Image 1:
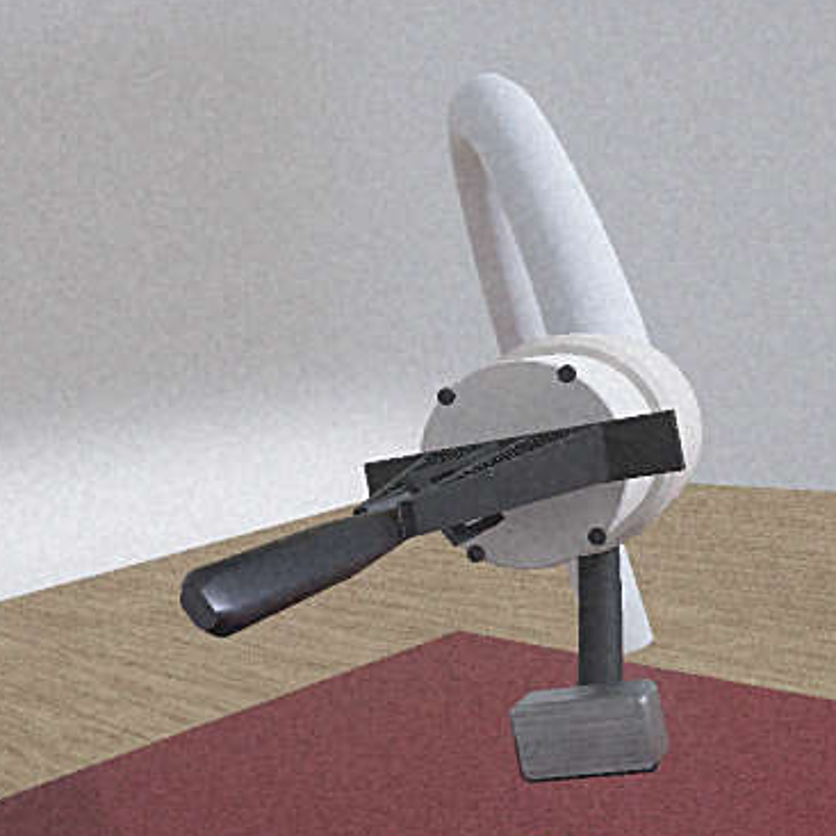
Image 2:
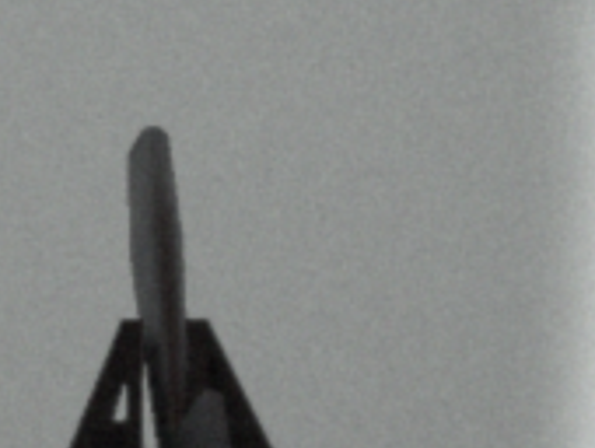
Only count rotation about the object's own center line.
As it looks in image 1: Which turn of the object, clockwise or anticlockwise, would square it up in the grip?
clockwise
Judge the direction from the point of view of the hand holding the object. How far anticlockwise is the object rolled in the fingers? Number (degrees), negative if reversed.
-30
